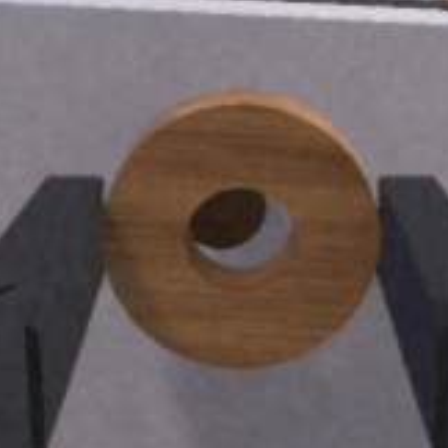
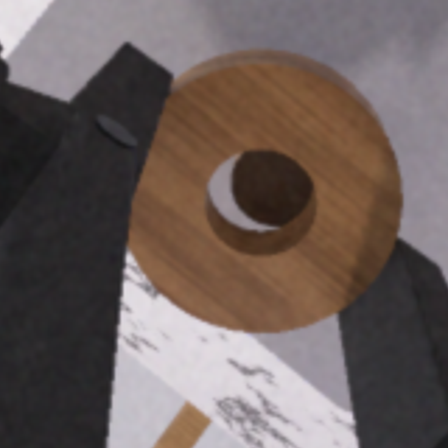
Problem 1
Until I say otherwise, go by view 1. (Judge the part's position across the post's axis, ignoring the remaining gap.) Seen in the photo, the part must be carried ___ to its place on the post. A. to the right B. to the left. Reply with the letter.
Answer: B
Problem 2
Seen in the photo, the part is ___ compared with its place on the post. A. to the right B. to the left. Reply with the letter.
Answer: A
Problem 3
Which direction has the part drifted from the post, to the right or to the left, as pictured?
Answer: It has drifted to the right.
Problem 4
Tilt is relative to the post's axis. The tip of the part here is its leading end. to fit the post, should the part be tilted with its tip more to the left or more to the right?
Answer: left
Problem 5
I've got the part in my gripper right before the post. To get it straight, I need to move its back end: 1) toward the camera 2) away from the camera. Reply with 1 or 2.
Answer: 2
